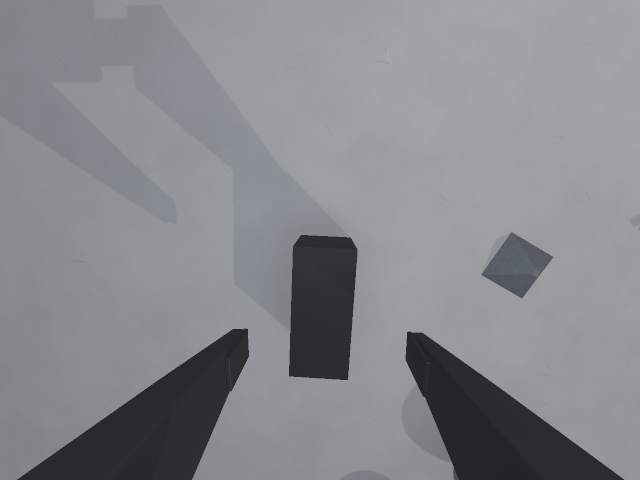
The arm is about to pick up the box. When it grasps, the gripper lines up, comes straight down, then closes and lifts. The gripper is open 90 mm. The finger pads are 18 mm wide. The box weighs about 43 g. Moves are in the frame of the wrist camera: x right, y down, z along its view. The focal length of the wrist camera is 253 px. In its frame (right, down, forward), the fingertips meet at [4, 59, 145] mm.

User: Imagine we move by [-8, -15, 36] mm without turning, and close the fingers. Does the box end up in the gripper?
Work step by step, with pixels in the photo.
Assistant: Open fingertips: [251, 300] and [377, 302]
Their height above the table: 30 mm
Way in: clear.
The fingers overlap it by 18 mm from their tips.
Width at the pads: 39 mm
Once gripped, the pads press on it head-on.
Weight: about 43 g
Center of mass: [322, 301], 2 mm horizontally from the middle of where it's gripped
The pads can hold that.
Answer: Yes

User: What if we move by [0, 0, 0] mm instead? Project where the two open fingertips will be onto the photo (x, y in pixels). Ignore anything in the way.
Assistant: [249, 342] and [406, 345]

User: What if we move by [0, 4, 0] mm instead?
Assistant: [248, 349] and [406, 353]

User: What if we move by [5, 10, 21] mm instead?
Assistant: [265, 344] and [402, 347]
